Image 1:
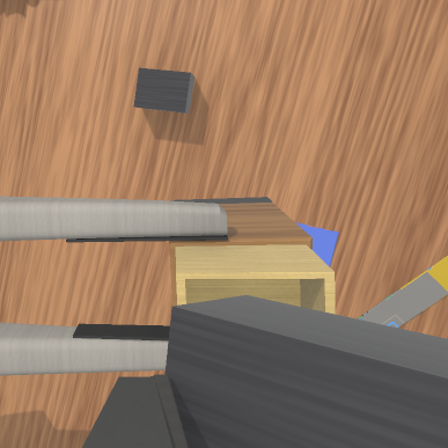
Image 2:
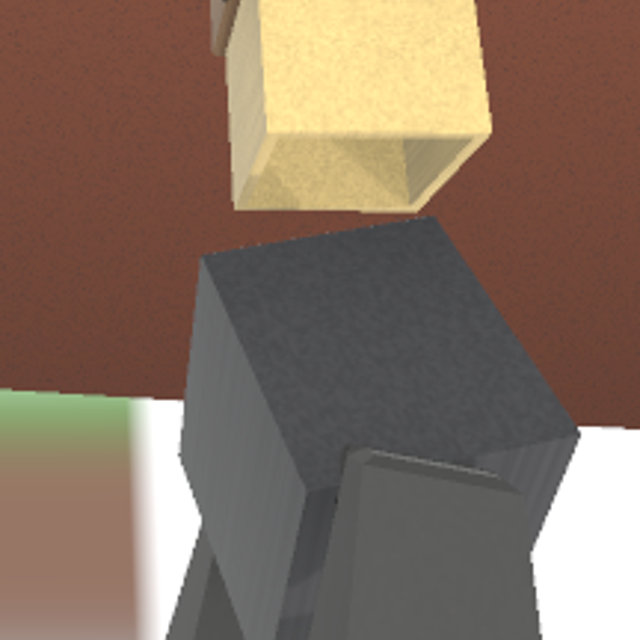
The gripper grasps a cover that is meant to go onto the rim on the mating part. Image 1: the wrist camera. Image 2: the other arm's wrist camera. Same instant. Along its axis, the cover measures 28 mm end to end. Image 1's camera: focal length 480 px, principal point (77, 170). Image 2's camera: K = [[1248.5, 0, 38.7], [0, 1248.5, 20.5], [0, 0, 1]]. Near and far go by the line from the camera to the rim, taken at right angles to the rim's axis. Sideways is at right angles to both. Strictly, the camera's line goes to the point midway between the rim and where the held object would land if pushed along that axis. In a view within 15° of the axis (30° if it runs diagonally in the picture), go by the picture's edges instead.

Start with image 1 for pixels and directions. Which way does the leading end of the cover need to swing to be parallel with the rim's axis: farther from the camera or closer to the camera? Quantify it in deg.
Closer, 27°
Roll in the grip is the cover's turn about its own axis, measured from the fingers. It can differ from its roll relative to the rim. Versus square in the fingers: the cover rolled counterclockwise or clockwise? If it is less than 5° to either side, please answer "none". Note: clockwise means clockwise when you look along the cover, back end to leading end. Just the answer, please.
Clockwise
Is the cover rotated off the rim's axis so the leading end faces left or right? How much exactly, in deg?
Right, 21°
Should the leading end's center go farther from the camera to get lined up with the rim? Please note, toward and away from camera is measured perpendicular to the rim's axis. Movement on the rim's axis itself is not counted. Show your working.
Image 1: leading end at (340, 396), rim at (254, 325)
Image 2: leading end at (298, 340), rim at (349, 175)
Let g be the gap along the axis, d the offset away from image 1's camera, and s the offset to the right in image 1
s ≈ 8.0 mm
In image 1 it looks 13.8 mm out along the axis: 0.42 g + 0.9 d - 0.08 s = 13.8
In image 2 it looks 17.6 mm out along the axis: 0.96 g + 0.05 d + 0.27 s = 17.6
Solving: g = 15.6 mm, d = 8.8 mm
=> No
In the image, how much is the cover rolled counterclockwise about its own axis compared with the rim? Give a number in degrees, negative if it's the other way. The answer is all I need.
-5
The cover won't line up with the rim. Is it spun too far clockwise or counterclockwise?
It's spun 5° too far clockwise.
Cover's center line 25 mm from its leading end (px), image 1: (290, 439)
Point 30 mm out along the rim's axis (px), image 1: (290, 418)
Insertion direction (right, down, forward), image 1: [0.20, -0.11, 0.97]
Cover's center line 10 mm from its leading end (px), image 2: (335, 414)
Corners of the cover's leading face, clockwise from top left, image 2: (200, 252), (432, 213), (380, 413), (177, 453)
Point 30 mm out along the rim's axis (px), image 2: (375, 472)
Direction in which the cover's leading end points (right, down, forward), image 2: [-0.22, -0.58, 0.79]
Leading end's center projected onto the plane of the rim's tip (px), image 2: (288, 202)
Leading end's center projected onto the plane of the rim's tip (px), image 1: (313, 350)
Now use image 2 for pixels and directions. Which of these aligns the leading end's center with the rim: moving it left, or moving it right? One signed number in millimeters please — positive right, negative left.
6.8
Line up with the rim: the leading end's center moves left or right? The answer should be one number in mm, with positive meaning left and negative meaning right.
-6.8
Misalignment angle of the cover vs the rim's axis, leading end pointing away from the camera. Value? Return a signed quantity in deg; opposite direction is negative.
27
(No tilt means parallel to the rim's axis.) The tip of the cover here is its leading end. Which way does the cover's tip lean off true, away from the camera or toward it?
Away
